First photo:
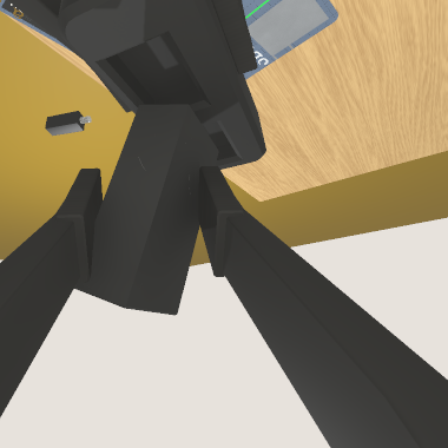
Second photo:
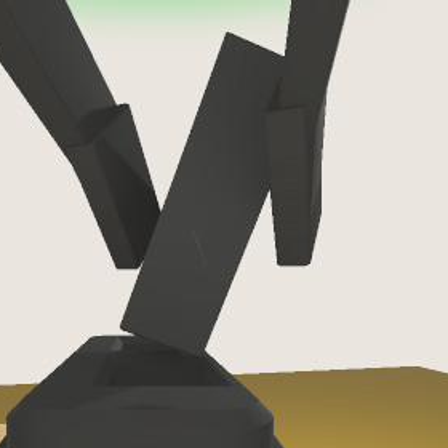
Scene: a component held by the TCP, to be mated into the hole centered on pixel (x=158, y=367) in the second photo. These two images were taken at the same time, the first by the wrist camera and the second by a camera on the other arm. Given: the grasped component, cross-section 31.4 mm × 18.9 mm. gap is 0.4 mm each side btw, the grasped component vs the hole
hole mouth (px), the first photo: [159, 85]
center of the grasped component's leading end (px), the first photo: [182, 128]
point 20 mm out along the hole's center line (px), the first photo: [161, 138]
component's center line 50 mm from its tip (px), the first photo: [138, 268]
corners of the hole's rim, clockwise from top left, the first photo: [104, 63], [165, 38], [204, 104], [155, 120]
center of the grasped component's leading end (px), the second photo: [157, 335]
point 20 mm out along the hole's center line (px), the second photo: [159, 269]
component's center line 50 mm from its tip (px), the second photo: [235, 131]
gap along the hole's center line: 5 mm
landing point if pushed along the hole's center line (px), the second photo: [157, 354]
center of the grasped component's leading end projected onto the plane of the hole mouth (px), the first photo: [181, 117]
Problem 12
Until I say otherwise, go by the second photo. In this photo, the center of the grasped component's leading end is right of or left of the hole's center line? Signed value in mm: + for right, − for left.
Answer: 0
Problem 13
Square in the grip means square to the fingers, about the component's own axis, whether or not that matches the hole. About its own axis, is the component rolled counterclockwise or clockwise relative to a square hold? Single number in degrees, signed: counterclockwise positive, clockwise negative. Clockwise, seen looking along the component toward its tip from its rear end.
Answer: 29
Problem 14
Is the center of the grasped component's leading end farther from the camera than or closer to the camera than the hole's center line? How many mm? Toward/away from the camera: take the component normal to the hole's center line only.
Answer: farther, 19 mm
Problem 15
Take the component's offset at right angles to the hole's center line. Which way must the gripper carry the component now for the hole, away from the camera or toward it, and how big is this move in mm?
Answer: Toward the camera, 19 mm.
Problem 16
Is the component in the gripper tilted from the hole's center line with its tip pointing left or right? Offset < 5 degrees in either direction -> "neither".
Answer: left
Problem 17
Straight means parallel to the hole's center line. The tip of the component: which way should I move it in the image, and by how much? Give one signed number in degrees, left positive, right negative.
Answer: -20°
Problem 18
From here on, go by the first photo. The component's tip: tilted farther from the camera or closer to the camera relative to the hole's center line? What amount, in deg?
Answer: closer, 7 degrees
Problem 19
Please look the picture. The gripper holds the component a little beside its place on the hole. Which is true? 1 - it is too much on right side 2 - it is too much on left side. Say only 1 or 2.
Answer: 1
